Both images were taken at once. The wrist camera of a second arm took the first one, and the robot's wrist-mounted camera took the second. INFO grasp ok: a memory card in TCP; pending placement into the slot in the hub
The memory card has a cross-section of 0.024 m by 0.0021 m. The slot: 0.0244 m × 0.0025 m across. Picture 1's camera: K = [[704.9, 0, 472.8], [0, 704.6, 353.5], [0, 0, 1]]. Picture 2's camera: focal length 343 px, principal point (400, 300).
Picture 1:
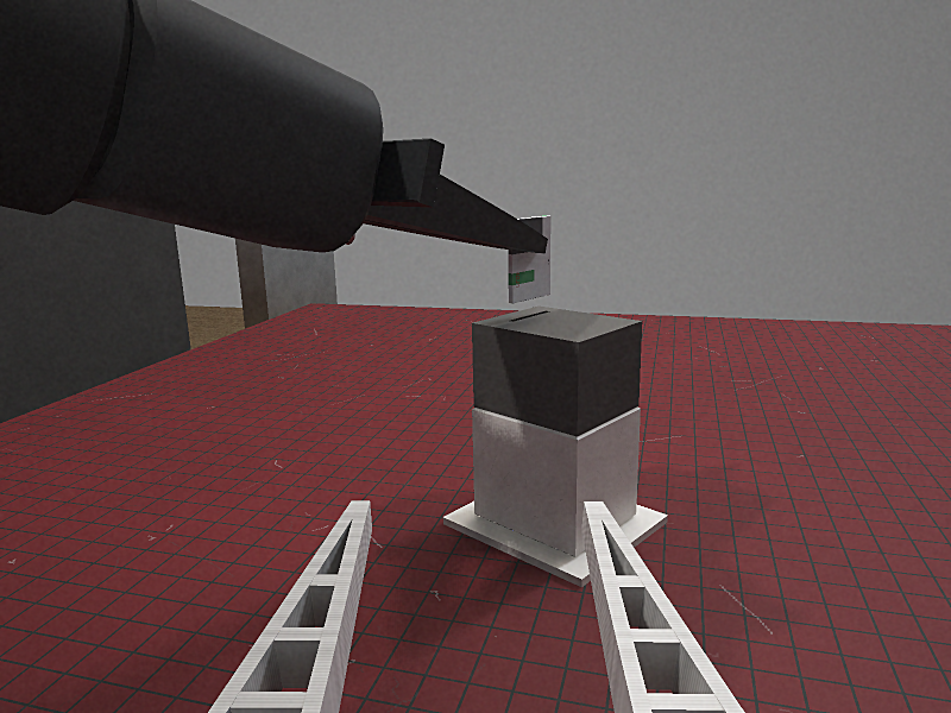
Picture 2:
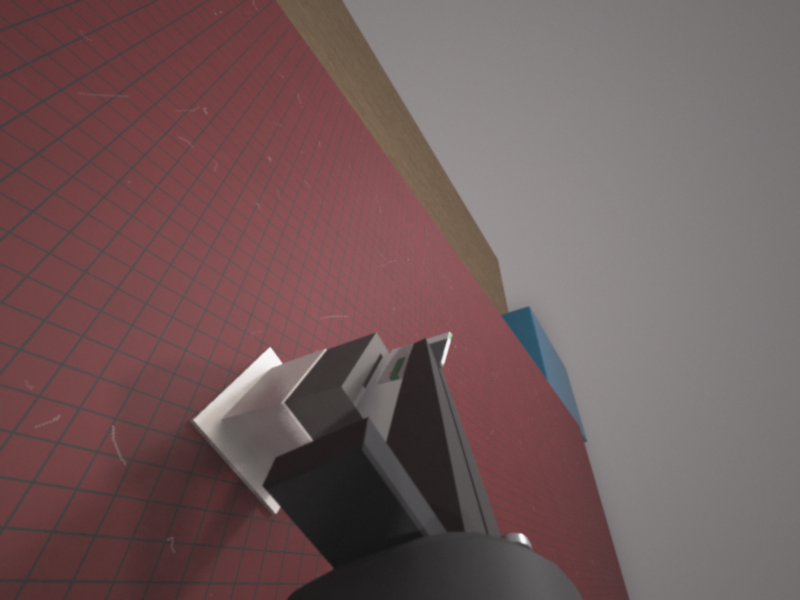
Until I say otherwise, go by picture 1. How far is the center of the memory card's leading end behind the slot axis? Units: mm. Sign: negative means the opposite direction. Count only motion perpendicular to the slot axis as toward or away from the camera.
0.1
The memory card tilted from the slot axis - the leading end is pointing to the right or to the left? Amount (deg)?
0°
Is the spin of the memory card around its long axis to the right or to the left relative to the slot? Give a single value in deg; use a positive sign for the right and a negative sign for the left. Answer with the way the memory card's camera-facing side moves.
0
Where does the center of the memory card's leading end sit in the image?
(530, 298)
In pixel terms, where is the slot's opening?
(529, 316)
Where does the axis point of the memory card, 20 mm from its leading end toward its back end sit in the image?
(529, 248)
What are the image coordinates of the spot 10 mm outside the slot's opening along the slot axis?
(529, 291)
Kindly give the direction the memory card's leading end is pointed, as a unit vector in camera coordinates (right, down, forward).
[0.02, 0.97, 0.26]
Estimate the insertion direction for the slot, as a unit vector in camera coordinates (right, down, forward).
[0.02, 0.97, 0.26]
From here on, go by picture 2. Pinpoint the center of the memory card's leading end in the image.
(385, 366)
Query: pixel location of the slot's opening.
(373, 369)
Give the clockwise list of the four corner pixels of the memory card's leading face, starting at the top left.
(392, 349), (394, 353), (377, 384), (375, 381)
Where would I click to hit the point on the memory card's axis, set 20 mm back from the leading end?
(422, 355)
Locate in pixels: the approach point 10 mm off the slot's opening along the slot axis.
(390, 364)
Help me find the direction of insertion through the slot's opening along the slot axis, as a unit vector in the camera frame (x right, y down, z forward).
[-0.83, 0.32, 0.45]
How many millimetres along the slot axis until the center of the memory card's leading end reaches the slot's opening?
7.0 mm
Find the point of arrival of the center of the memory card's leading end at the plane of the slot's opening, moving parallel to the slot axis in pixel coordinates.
(373, 369)
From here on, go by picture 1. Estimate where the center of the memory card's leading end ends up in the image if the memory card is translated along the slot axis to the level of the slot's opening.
(530, 316)
